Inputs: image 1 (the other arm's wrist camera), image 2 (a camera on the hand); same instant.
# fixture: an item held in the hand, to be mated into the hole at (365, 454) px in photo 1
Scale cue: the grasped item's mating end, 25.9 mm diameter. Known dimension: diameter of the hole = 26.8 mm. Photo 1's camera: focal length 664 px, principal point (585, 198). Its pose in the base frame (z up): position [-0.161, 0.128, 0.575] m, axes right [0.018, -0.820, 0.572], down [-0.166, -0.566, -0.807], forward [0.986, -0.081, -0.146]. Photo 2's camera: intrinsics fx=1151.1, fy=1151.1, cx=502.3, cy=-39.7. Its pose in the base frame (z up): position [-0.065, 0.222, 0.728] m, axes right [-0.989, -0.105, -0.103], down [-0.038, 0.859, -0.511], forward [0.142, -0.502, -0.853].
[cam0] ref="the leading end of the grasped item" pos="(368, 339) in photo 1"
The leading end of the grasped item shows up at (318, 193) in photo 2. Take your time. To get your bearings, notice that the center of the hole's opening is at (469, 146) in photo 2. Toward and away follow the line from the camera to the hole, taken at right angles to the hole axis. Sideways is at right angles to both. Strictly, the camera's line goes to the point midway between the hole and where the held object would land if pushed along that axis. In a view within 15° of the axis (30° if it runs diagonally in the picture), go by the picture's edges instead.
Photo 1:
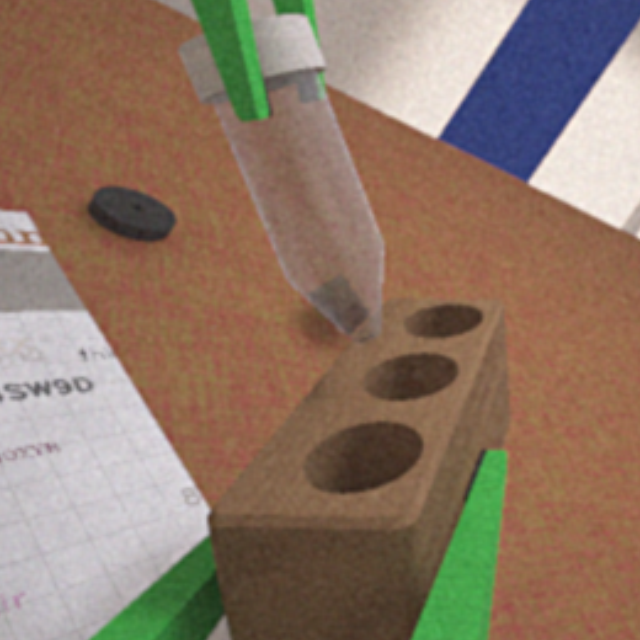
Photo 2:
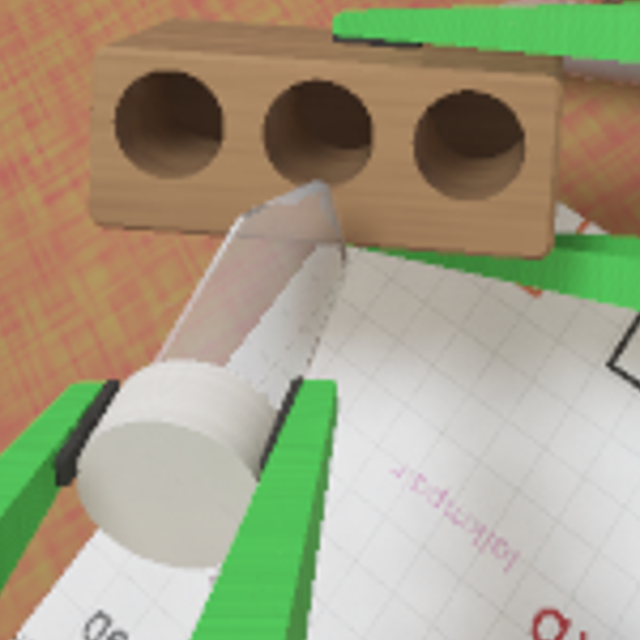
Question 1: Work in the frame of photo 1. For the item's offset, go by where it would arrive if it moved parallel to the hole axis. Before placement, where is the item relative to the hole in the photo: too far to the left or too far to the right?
It's too far to the right.

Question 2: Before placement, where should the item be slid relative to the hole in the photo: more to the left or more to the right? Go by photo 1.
It should be slid more to the left.
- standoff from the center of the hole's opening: 12.7 mm

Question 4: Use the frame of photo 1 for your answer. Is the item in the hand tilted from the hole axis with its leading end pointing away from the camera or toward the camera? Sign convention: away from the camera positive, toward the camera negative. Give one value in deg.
-10

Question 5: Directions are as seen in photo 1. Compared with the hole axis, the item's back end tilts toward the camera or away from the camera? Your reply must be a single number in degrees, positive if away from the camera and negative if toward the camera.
10

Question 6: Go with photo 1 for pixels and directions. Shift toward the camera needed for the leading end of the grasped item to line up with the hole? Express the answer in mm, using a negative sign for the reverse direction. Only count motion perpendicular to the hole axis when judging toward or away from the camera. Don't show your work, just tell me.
34.0

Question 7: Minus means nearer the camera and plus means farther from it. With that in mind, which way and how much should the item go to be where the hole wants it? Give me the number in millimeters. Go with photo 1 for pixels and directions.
-34.0 mm
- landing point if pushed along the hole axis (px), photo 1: (372, 380)
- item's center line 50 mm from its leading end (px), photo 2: (245, 343)

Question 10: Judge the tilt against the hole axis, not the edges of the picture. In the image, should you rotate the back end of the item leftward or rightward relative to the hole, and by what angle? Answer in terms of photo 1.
Rightward, 14°

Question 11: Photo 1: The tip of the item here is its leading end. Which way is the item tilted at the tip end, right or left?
Right
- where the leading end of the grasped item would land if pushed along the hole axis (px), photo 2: (329, 177)
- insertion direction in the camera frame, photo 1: [0.02, 0.97, 0.26]
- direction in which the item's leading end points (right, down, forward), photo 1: [0.31, 0.94, 0.17]
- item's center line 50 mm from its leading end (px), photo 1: (299, 168)
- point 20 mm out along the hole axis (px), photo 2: (461, 169)
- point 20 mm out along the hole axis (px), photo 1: (355, 377)
